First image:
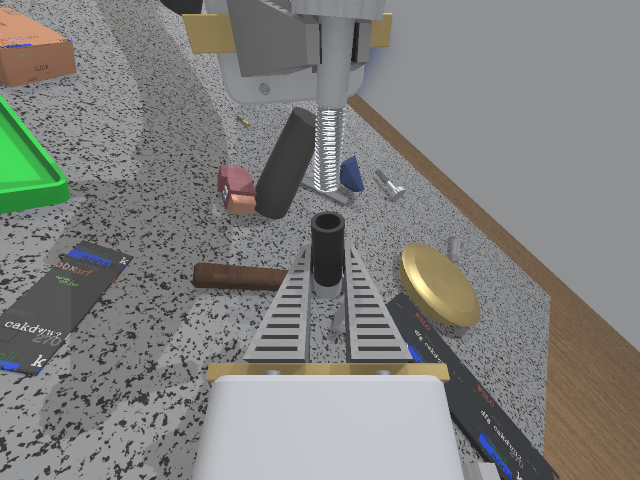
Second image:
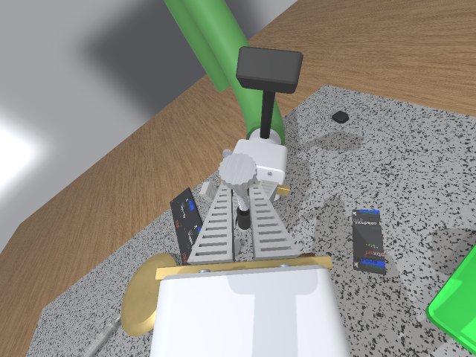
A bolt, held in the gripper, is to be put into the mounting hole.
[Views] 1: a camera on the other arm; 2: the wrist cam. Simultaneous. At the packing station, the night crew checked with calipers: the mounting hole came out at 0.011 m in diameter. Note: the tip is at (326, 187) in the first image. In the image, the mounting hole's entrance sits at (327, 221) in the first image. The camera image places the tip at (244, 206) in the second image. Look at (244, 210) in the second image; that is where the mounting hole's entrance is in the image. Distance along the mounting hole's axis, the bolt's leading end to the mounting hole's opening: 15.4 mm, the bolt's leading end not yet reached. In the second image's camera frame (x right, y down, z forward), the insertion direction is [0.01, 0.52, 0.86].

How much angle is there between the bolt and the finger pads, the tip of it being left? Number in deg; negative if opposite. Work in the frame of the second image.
-4

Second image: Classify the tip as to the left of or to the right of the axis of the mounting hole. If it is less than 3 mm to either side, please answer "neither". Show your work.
Tip at (244, 206), mounting hole at (244, 210)
Gap along the axis ≈ 15.4 mm
Pushed straight in, it lands at (244, 212)
Its miss has a component of 0.2 px right
Scale that way ≈ 1.05 px/mm
Offset = 0.2 / 1.05 = 0.2 mm
So: neither

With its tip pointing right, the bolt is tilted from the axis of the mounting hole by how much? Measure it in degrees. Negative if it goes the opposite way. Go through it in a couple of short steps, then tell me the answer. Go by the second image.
Tip at (244, 206)
50 mm back along its center line: (238, 175)
If it were straight, that would be at (243, 174)
The difference has a component of 5.0 px left
At about 1.53 px/mm, that's 5.0 / 1.53 = 3.3 mm
Its rear end leans asin(3.3 / 50) = 4° that way, so its tip points right
So: 4

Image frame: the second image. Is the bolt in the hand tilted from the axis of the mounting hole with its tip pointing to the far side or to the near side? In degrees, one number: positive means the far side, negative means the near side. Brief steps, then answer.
Tip at (244, 206)
50 mm back along its center line: (238, 175)
If it were straight, that would be at (243, 174)
The difference has a component of 0.4 px to the near side
At about 1.28 px/mm, that's 0.4 / 1.28 = 0.3 mm
Its rear end leans asin(0.3 / 50) = 0° that way
So: 0
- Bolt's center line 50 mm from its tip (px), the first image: (336, 20)
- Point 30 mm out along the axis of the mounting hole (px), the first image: (327, 154)
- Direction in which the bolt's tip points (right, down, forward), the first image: [-0.06, 0.74, 0.66]
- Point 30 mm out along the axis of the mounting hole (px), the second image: (243, 196)
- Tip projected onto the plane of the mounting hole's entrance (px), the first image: (326, 218)

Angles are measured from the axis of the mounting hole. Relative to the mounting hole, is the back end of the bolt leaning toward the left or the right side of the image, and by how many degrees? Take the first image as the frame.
Toward the right side, 4 degrees

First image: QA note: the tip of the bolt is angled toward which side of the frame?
Left
